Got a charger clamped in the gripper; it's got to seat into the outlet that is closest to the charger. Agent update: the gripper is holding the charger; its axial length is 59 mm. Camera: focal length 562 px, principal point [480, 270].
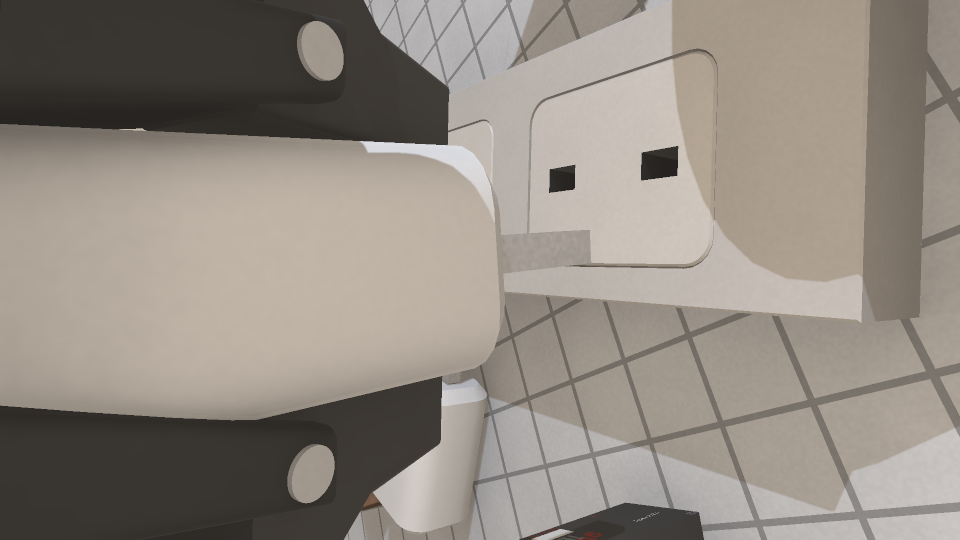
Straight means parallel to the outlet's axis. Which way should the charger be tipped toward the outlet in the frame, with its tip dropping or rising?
dropping

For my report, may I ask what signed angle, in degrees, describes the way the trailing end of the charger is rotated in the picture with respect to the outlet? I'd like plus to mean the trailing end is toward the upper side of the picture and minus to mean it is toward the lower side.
-6°

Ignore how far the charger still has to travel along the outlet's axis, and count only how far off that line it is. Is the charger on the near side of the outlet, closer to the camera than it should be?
Yes

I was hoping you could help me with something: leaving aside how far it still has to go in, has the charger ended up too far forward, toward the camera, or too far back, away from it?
forward

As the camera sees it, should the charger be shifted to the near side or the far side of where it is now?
the far side

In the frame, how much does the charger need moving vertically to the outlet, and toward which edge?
13.2 mm, toward the top edge

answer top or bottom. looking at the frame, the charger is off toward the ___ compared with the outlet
bottom
